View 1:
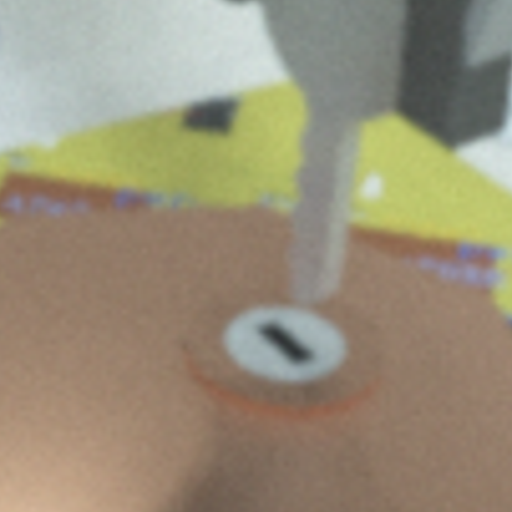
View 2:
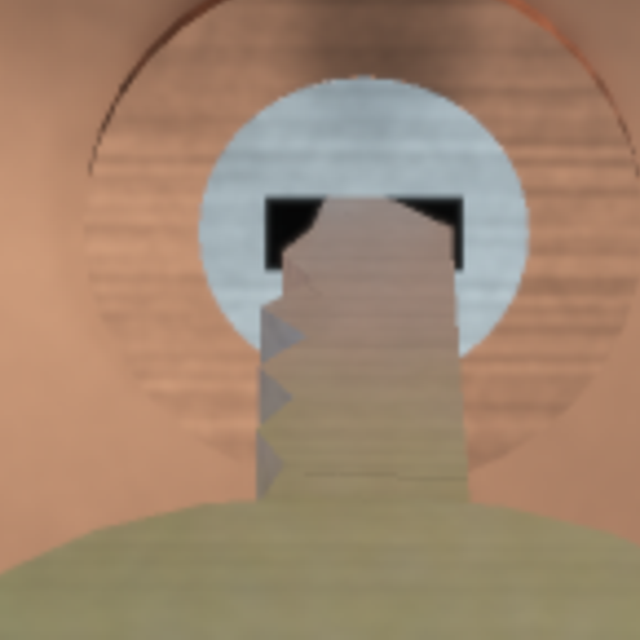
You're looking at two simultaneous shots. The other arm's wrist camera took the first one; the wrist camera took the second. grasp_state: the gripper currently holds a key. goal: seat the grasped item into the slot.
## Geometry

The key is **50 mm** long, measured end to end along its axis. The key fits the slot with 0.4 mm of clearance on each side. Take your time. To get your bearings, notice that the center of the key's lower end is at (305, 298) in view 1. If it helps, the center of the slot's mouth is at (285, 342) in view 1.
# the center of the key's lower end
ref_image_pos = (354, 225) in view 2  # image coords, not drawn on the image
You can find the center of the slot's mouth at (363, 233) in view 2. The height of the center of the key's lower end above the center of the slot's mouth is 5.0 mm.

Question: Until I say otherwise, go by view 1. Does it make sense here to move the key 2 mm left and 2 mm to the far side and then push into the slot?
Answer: No. That move goes the wrong way. Move the key 2 mm left and 2 mm to the near side. Then guide it straight in.
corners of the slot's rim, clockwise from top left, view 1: (252, 328), (275, 320), (318, 357), (294, 366)
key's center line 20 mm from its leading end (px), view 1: (327, 141)
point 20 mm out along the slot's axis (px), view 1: (304, 189)
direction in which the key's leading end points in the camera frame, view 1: [-0.08, 0.82, 0.57]
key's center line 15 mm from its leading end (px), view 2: (354, 407)
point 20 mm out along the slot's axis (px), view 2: (364, 475)
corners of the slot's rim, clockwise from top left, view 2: (263, 194), (463, 196), (462, 271), (264, 270)
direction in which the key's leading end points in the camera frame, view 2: [0.01, -0.20, 0.98]
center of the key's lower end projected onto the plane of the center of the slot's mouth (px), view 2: (354, 174)
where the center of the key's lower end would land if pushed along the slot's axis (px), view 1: (300, 334)
